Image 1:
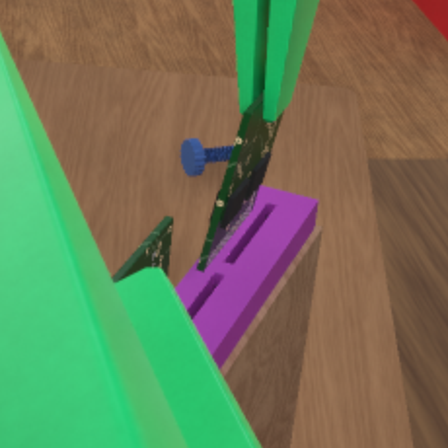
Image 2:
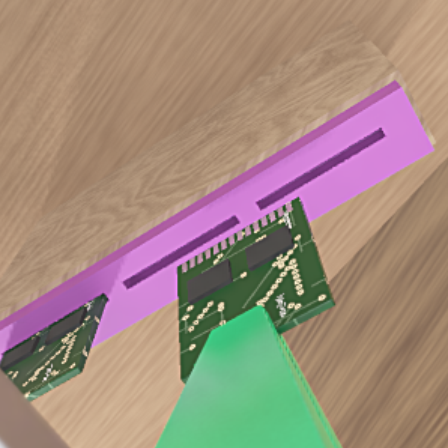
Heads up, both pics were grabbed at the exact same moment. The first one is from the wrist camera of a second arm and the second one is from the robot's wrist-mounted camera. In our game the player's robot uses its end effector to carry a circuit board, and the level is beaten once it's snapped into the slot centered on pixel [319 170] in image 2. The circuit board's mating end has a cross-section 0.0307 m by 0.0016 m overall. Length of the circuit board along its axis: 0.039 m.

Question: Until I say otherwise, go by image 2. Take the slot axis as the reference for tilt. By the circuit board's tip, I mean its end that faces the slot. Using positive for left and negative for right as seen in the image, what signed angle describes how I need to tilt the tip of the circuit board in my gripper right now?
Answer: -4°
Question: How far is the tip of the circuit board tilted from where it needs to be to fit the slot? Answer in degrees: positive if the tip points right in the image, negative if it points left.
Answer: -4°
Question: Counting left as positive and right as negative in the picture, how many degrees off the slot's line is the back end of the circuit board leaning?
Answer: -4°
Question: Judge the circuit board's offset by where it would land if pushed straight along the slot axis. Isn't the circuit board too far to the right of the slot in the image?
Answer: No
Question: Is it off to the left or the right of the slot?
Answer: left
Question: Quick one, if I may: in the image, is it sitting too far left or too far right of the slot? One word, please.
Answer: left
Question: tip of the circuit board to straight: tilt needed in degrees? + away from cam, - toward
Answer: +9°
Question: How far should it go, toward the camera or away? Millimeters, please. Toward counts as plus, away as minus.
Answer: +8.9 mm
